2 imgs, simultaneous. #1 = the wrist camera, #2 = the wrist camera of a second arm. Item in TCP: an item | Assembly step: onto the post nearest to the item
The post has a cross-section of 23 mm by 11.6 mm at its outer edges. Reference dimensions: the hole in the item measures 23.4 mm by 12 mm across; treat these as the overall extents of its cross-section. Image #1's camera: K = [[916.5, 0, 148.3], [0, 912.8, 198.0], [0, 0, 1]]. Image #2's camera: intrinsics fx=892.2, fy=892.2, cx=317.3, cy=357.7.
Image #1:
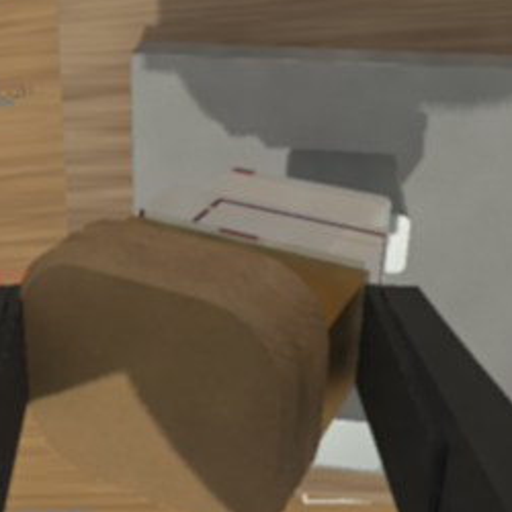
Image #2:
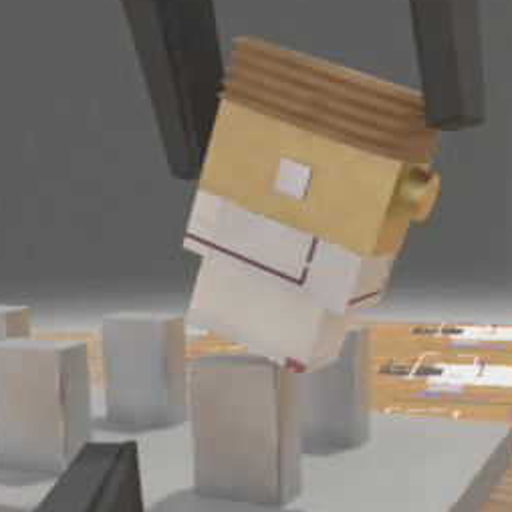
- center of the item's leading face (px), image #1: (305, 227)
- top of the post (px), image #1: (343, 240)
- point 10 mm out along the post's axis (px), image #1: (344, 265)
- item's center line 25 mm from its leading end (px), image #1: (247, 287)
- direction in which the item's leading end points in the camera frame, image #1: [0.50, -0.35, 0.79]
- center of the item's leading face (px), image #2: (262, 340)
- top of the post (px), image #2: (243, 358)
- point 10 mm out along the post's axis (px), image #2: (242, 313)
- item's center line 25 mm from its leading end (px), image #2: (296, 230)
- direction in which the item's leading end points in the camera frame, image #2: [-0.30, 0.90, 0.32]
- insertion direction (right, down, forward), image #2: [0.02, 0.98, 0.20]
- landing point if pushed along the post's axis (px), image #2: (263, 364)
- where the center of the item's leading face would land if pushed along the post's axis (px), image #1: (305, 215)
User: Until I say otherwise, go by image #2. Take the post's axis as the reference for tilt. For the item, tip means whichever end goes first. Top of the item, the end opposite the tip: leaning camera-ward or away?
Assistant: Camera-ward
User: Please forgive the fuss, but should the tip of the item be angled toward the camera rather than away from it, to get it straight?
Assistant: Yes
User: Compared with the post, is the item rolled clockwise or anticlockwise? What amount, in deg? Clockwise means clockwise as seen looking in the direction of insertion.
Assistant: 0°
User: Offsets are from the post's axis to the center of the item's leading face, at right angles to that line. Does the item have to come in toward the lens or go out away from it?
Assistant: out
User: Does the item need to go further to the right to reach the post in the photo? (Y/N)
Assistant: N
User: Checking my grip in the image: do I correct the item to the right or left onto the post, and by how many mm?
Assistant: Left, 4.2 mm
